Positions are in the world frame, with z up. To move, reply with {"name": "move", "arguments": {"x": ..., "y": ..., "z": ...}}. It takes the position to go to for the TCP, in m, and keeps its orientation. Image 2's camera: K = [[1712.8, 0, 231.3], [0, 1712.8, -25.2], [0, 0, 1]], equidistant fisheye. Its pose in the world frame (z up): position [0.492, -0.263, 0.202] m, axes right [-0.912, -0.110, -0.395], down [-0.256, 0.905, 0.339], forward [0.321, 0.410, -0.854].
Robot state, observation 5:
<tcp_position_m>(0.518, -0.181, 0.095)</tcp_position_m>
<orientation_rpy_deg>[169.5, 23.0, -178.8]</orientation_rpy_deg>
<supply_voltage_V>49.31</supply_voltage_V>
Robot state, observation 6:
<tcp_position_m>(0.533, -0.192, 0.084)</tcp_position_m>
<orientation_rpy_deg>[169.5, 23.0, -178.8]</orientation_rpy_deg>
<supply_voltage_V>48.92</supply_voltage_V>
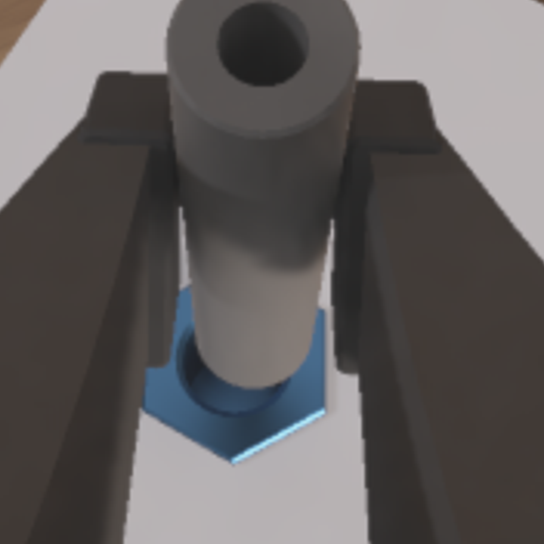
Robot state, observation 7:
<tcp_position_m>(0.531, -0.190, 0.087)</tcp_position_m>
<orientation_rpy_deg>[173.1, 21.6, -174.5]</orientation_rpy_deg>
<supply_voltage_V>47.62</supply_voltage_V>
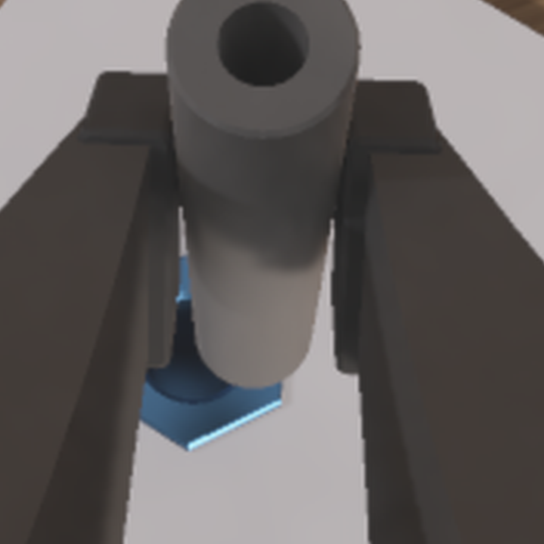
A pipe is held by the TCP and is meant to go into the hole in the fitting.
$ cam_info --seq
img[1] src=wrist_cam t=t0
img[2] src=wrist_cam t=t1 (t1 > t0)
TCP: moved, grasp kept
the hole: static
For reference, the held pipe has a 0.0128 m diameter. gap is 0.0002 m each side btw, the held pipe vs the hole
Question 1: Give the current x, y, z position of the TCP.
(0.531, -0.190, 0.087)
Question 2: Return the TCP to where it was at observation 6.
{"name": "move", "arguments": {"x": 0.533, "y": -0.192, "z": 0.084}}
